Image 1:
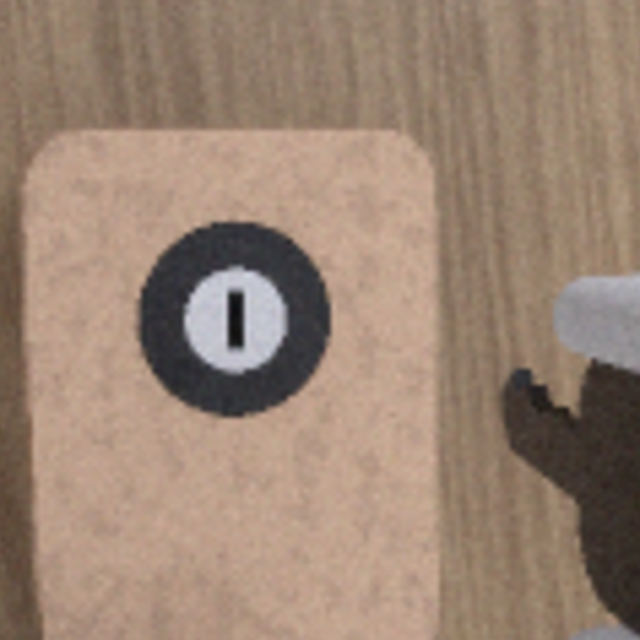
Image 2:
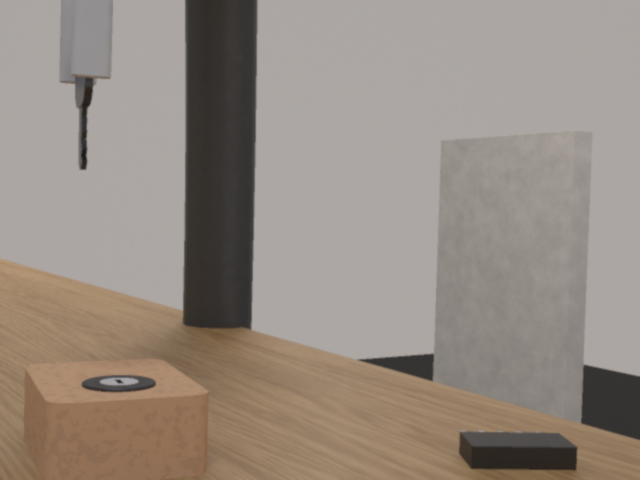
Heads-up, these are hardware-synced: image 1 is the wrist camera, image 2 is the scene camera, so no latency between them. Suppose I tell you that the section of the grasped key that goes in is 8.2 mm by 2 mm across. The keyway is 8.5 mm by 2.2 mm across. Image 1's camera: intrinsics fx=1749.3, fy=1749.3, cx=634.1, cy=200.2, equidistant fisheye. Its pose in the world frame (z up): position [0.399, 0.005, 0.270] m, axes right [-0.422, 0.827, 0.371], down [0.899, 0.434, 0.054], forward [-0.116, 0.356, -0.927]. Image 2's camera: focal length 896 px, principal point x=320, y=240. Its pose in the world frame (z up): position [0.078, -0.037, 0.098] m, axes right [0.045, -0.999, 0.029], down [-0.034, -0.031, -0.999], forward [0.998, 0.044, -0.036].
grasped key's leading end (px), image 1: x=511, y=402
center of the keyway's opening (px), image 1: x=235, y=320
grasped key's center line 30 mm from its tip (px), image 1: x=623, y=479
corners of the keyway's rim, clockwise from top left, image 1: x=227, y=290, x=243, y=289, x=244, y=350, x=228, y=350
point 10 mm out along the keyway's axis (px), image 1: x=247, y=329
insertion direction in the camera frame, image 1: [-0.37, -0.05, 0.93]
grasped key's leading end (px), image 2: x=82, y=169
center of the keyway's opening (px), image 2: x=119, y=381
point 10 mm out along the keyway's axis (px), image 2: x=119, y=355
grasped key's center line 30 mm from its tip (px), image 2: x=83, y=87
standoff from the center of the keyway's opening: 78.7 mm
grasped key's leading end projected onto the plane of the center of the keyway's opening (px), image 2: x=78, y=384
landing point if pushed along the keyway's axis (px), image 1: x=341, y=310

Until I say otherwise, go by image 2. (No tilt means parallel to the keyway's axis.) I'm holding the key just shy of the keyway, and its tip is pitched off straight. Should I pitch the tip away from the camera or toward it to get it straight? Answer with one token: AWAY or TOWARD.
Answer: AWAY

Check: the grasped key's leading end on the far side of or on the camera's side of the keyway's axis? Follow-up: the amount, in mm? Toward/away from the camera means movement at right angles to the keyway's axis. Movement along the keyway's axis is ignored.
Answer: camera's side, 3.6 mm

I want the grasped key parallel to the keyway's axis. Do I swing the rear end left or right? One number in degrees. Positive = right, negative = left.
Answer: 0.5

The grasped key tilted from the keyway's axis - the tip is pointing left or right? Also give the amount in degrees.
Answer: right, 0.5 degrees

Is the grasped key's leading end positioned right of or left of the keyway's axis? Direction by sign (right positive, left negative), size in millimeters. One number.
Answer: -14.6

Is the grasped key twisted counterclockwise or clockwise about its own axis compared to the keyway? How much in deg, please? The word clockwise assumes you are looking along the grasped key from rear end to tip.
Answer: 0.0 degrees

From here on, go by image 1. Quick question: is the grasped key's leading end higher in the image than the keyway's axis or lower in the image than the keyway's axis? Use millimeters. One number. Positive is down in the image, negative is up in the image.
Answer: -0.8
